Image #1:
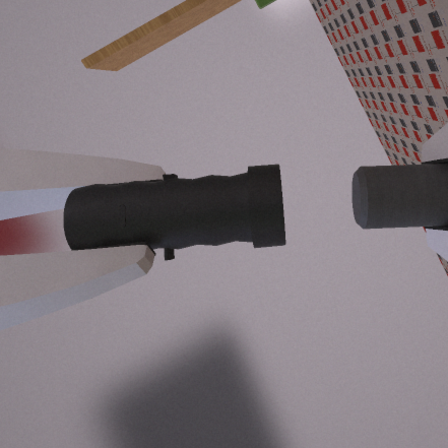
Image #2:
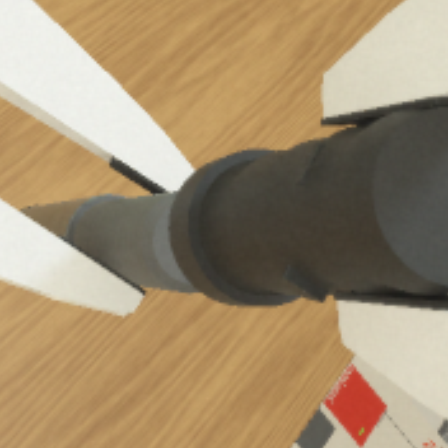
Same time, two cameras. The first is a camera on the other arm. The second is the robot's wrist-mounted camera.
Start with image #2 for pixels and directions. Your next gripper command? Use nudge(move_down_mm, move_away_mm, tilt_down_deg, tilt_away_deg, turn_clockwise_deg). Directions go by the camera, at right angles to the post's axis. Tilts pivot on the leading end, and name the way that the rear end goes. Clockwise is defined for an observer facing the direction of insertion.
nudge(2.0, 0.5, 3, 0, 0)
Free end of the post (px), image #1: (356, 197)
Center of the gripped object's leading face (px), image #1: (282, 204)
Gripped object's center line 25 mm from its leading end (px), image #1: (208, 210)
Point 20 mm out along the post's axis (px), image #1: (298, 199)
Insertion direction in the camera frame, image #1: [1.00, -0.03, 0.05]
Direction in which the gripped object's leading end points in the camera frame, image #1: [0.99, -0.08, 0.08]
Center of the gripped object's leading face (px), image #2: (239, 230)
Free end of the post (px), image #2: (193, 241)
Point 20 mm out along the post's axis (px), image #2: (230, 241)
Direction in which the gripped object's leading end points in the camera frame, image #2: [-0.19, 0.14, 0.97]
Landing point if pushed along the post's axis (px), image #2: (191, 231)
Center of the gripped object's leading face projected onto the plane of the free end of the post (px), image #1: (356, 201)
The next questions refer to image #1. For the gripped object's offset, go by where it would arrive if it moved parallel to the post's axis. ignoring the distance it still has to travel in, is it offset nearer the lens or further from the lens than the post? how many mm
nearer the lens, 2 mm
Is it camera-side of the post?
Yes.
